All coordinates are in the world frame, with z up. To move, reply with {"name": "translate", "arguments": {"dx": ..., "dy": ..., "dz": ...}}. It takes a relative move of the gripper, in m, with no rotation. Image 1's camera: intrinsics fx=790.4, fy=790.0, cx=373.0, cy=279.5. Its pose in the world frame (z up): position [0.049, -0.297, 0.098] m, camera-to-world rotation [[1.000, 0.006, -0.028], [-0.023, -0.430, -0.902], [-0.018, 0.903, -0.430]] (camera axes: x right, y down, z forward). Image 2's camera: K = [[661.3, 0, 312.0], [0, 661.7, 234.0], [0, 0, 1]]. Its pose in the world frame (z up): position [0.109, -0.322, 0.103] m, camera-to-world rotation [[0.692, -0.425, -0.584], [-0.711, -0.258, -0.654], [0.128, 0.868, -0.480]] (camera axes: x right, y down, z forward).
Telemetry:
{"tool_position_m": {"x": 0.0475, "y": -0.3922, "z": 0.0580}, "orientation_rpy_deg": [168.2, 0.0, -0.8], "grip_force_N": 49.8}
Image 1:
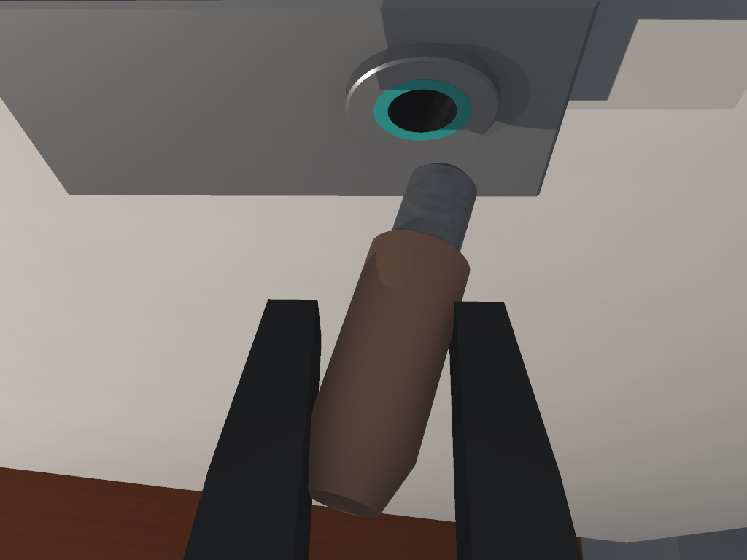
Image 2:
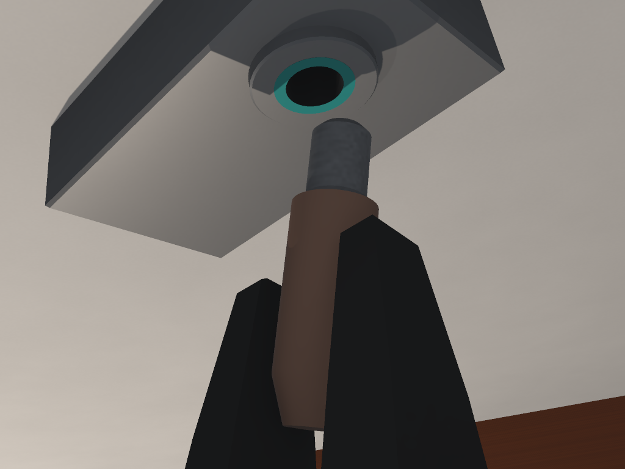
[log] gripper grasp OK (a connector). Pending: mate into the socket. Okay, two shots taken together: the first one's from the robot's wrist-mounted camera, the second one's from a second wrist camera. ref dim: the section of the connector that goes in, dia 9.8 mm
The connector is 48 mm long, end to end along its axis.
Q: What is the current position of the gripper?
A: {"x": 0.0475, "y": -0.3922, "z": 0.0580}

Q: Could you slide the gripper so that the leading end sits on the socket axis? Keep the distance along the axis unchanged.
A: {"name": "translate", "arguments": {"dx": -0.0033, "dy": 0.0012, "dz": 0.0000}}
